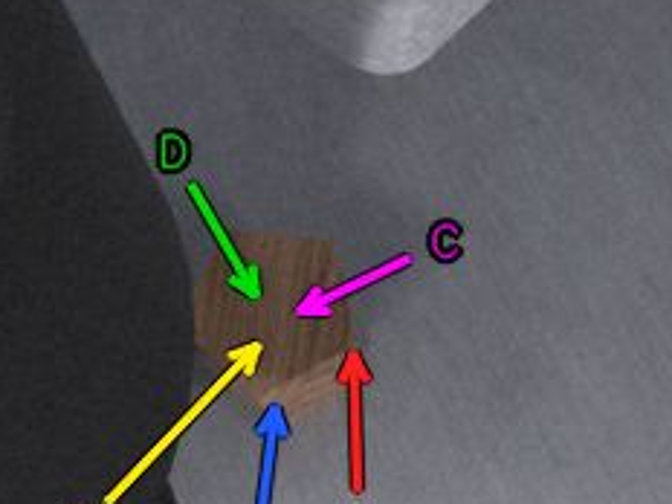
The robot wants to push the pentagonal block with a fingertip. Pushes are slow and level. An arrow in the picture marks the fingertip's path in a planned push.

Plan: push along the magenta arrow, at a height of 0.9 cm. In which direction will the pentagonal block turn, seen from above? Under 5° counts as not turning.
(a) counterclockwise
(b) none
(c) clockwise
a
